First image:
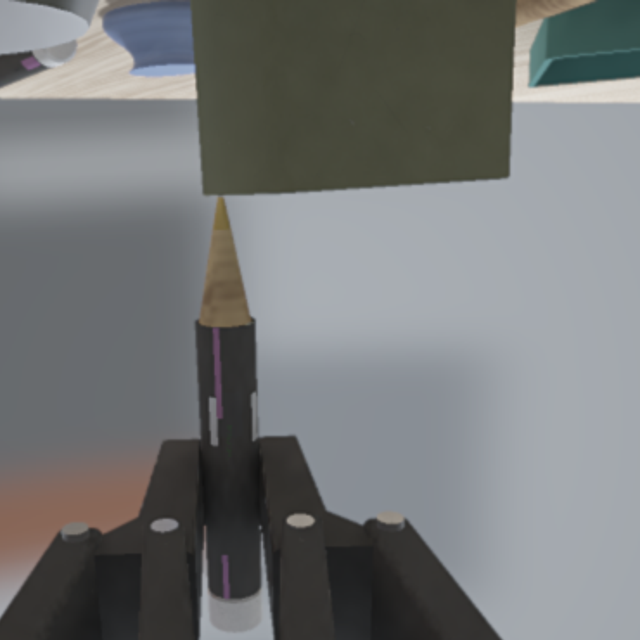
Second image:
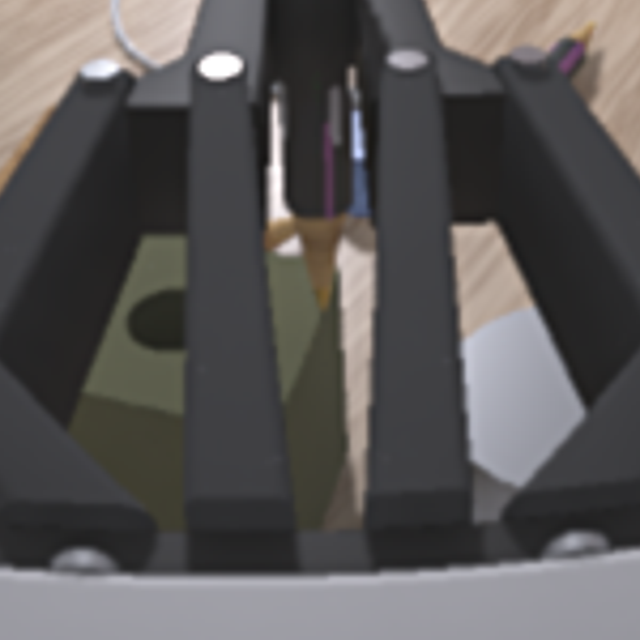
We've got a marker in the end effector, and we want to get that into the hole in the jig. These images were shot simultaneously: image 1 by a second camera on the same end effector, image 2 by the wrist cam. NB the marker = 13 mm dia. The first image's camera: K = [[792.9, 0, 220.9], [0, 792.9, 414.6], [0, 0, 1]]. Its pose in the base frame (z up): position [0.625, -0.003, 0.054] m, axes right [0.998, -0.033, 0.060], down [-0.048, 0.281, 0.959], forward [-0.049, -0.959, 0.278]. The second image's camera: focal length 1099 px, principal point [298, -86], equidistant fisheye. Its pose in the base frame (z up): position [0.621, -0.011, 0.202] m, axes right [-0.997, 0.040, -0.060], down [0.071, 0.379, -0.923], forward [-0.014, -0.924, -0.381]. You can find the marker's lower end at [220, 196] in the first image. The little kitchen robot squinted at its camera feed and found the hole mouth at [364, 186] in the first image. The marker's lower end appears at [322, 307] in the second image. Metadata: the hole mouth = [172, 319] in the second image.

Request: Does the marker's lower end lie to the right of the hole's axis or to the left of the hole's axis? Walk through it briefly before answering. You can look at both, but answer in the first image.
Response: Leading end at [220, 196], hole at [364, 186]
Gap along the axis ≈ 0.2 mm
Pushed straight in, it lands at [220, 195]
Its miss has a component of 144.6 px to the left
Scale that way ≈ 5.04 px/mm
Offset = 144.6 / 5.04 = 28.7 mm
Answer: left

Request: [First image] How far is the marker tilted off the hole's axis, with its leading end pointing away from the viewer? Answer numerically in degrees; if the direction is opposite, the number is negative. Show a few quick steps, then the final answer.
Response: Leading end at [220, 196]
50 mm back along its center line: [229, 429]
If it were straight, that would be at [234, 433]
The difference has a component of 3.7 px away from the viewer
At about 1.42 px/mm, that's 3.7 / 1.42 = 2.6 mm
Its rear end leans asin(2.6 / 50) = 3° that way, so its leading end points toward the viewer
Answer: -3

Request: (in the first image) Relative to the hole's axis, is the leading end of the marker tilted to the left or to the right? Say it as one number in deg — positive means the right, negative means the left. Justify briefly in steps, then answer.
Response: Leading end at [220, 196]
50 mm back along its center line: [229, 429]
If it were straight, that would be at [234, 433]
The difference has a component of 6.3 px to the left
At about 4.53 px/mm, that's 6.3 / 4.53 = 1.4 mm
Its rear end leans asin(1.4 / 50) = 2° that way, so its leading end points to the right
Answer: 2

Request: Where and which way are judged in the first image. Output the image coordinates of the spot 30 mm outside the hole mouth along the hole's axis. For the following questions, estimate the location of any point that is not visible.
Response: [366, 335]

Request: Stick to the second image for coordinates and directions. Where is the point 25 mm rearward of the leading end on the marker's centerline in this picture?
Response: [318, 201]

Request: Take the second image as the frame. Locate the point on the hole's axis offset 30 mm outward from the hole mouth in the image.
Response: [152, 196]

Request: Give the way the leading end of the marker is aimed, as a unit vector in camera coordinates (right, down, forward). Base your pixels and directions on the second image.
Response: [0.04, 0.94, 0.33]

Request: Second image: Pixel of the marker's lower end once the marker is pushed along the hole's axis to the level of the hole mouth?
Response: [322, 308]

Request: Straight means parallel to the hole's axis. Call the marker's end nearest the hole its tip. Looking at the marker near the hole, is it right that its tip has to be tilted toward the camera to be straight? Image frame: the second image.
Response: No
